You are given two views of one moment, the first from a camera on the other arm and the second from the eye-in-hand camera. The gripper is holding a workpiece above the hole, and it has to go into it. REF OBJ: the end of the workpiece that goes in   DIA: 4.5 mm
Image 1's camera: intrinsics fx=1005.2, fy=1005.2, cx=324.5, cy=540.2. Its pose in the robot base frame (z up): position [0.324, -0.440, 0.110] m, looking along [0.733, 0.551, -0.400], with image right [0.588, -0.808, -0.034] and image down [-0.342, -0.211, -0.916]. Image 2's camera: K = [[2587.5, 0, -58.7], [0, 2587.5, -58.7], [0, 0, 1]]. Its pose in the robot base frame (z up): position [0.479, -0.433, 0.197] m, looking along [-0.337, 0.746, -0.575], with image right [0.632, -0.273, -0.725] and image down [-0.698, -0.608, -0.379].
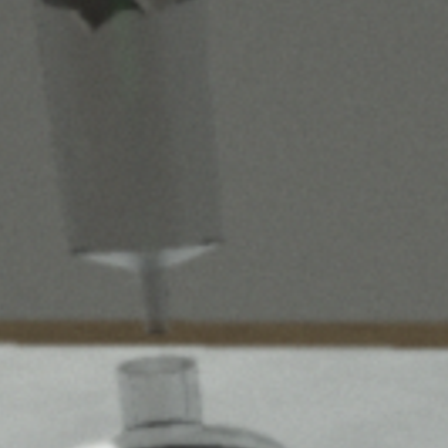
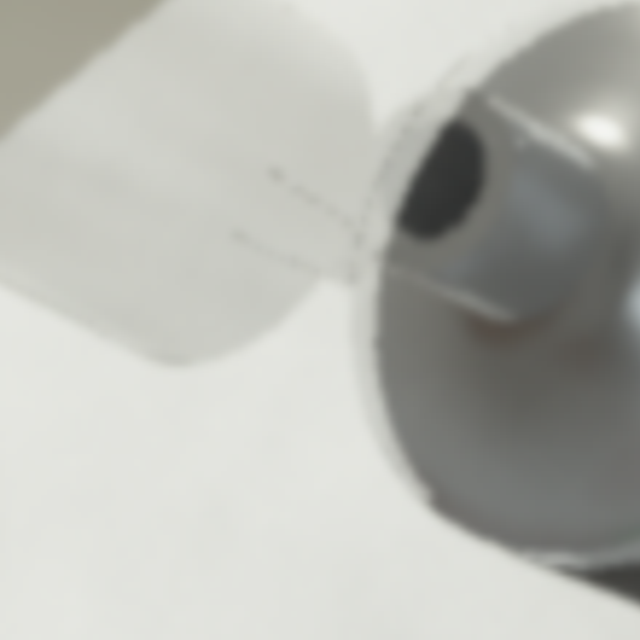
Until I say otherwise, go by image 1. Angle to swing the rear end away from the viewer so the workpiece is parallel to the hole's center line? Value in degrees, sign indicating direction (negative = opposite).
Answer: -4
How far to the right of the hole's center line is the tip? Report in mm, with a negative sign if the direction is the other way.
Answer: 0.7
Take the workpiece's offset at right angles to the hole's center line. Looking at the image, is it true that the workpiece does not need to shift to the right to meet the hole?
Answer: Yes
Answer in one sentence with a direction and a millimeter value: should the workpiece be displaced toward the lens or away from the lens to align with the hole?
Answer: It should be displaced 7.6 mm away from the lens.
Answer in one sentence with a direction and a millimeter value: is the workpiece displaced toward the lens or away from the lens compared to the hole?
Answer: It is displaced 7.6 mm toward the lens.
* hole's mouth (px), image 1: (156, 365)
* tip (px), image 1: (158, 331)
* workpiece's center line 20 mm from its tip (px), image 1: (141, 186)
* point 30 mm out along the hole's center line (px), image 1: (135, 159)
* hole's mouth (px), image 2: (432, 178)
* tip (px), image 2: (351, 259)
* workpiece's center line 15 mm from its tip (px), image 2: (188, 165)
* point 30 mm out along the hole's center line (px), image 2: (110, 7)
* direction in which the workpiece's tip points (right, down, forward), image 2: [0.72, 0.43, 0.54]
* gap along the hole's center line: 6.7 mm
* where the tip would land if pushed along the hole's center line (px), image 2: (419, 292)
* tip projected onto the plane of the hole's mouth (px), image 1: (162, 376)
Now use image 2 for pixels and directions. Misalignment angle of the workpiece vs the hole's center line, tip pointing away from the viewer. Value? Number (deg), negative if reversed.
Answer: -2
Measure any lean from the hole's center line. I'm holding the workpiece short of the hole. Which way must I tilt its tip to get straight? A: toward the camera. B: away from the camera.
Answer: B
